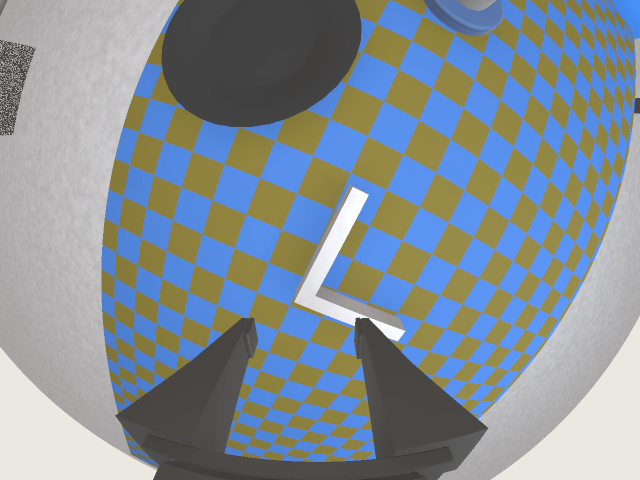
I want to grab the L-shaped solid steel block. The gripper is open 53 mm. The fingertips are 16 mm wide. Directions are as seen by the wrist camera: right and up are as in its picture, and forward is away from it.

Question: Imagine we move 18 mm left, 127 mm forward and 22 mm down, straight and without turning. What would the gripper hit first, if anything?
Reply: The L-shaped solid steel block

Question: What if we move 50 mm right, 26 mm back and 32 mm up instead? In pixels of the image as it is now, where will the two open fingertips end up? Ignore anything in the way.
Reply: (357, 279) and (468, 273)

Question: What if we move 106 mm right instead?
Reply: (444, 324) and (512, 313)

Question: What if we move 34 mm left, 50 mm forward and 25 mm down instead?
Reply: (230, 336) and (298, 339)

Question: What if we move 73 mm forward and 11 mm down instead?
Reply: (277, 312) and (342, 312)

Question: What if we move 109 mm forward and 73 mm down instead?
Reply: (285, 361) and (338, 361)

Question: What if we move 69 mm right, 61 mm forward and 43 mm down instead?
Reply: (363, 354) and (424, 348)

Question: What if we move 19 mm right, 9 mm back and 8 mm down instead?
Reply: (289, 351) and (392, 348)

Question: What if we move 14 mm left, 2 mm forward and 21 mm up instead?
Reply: (231, 291) and (328, 292)
